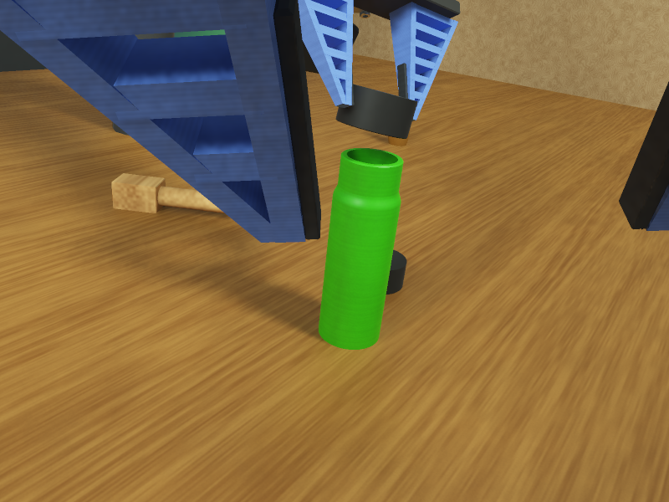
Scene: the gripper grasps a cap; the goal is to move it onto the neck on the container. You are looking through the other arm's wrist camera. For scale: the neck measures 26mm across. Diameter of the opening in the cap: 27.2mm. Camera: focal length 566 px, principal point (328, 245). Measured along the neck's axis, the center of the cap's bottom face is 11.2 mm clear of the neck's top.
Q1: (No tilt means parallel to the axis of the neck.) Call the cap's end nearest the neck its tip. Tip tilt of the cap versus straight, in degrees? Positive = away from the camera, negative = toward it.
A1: -9°
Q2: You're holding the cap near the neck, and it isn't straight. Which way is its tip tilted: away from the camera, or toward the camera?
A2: toward
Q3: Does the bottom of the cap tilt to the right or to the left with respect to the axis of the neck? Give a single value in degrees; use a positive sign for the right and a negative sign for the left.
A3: -8
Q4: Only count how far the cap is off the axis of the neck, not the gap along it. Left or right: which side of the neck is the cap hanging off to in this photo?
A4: left
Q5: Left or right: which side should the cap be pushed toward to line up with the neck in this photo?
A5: right
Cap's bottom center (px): (371, 128)
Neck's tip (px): (372, 156)
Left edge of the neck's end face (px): (342, 152)
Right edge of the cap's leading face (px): (406, 138)
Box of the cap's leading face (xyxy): [335, 119, 406, 139]
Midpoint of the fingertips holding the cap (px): (378, 113)
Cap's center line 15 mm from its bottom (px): (381, 91)
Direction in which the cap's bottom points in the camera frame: [-0.25, 0.93, 0.28]
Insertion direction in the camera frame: [-0.10, 0.90, 0.42]
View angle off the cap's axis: 86°
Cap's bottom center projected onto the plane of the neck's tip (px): (367, 155)
